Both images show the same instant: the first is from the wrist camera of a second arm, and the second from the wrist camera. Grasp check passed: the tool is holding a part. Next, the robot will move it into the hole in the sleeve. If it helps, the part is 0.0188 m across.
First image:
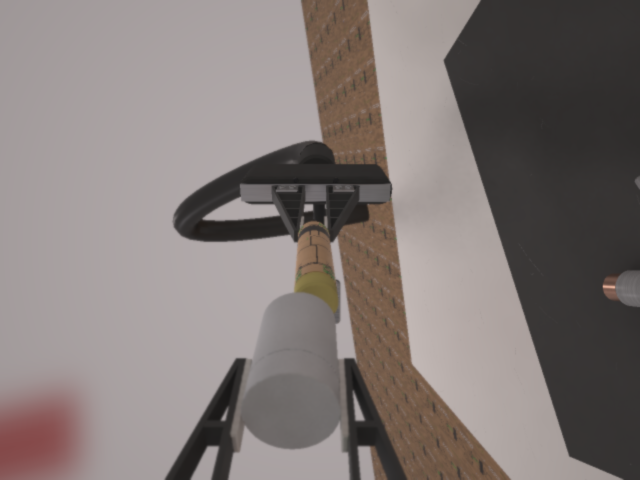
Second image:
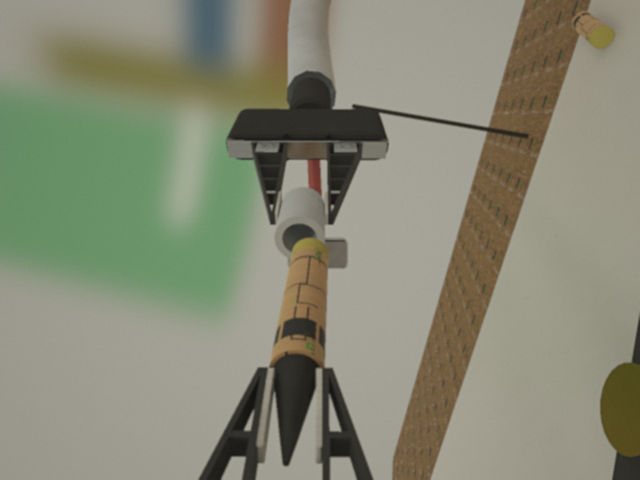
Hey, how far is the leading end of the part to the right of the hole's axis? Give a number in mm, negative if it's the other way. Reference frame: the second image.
6.3
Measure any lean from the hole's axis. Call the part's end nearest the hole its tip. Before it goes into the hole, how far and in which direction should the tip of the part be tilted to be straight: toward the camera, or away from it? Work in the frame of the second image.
2° toward the camera
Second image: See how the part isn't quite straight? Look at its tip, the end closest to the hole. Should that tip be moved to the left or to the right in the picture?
Left
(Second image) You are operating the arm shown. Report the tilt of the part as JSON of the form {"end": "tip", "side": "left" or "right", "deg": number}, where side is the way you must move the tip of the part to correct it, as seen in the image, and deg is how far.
{"end": "tip", "side": "left", "deg": 2}
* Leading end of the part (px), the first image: (315, 303)
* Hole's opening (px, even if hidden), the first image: (298, 324)
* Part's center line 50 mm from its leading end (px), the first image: (314, 257)
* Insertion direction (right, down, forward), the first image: [0.00, 0.38, -0.93]
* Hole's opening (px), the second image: (299, 239)
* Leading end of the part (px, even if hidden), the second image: (310, 253)
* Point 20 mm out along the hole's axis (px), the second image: (297, 257)
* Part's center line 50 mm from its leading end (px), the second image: (303, 311)
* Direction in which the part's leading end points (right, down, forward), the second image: [0.03, -0.45, 0.89]
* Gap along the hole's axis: 14.5 mm
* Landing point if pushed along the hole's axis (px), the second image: (311, 239)
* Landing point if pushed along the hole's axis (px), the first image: (315, 323)
